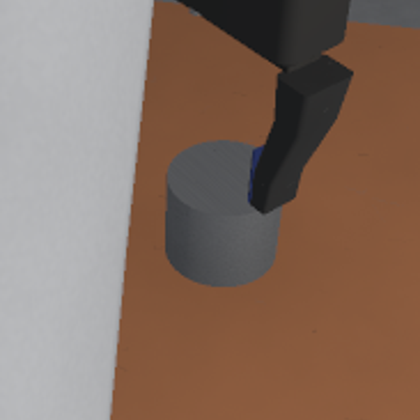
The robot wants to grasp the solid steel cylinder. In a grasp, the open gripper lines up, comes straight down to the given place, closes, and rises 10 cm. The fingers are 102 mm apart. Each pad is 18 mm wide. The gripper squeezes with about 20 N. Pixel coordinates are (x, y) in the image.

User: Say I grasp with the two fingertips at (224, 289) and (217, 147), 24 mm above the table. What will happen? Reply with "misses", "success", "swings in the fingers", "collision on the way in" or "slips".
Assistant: success
